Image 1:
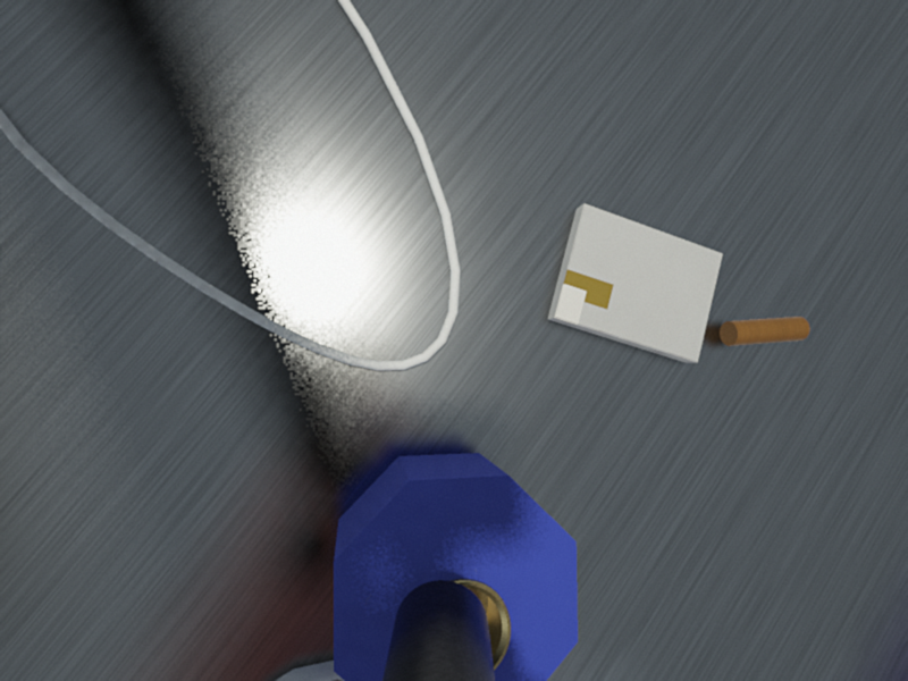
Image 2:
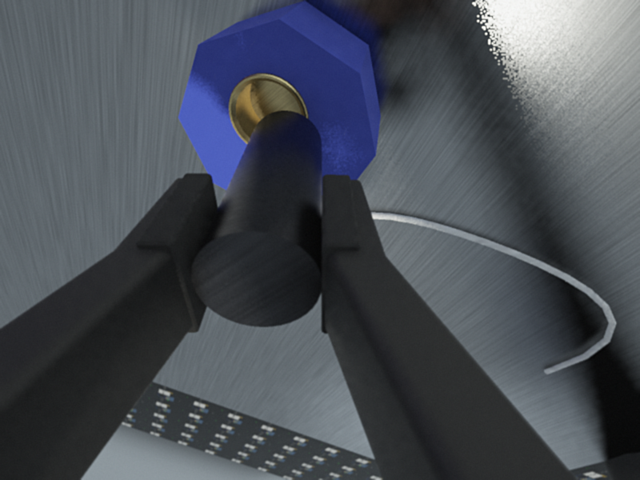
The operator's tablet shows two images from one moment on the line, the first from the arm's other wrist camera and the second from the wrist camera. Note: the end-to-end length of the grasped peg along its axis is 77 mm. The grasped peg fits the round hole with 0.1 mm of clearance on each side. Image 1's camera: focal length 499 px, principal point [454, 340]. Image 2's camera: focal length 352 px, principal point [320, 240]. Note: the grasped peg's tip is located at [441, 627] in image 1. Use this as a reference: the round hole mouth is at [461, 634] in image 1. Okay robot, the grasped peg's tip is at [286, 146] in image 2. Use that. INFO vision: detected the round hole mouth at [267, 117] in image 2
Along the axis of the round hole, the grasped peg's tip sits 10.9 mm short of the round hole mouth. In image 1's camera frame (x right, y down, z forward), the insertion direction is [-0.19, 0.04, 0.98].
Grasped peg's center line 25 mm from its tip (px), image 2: [280, 175]
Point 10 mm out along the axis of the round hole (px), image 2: [260, 128]
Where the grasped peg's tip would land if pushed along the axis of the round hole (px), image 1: [435, 608]
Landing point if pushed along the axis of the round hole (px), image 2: [293, 134]
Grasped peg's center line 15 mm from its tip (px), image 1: [439, 659]
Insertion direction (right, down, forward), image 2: [0.18, -0.65, 0.74]
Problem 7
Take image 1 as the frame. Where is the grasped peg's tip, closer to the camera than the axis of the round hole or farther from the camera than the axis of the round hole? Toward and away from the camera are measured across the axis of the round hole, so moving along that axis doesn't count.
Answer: Closer
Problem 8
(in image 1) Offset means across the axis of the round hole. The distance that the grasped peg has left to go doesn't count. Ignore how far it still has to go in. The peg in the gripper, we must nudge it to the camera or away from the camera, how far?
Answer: Away from the camera, 10.9 mm.
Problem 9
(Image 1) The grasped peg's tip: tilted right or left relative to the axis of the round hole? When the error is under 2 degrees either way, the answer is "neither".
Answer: Right
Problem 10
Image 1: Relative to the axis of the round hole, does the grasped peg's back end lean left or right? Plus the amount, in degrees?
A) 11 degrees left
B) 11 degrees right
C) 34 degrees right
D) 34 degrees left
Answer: A
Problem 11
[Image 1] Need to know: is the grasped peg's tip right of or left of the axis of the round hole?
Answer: Left
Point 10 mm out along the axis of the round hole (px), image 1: [468, 652]
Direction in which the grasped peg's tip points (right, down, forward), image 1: [0.00, 0.00, 1.00]
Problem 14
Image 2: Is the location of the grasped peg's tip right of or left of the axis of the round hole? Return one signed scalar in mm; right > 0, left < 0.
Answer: 10.3
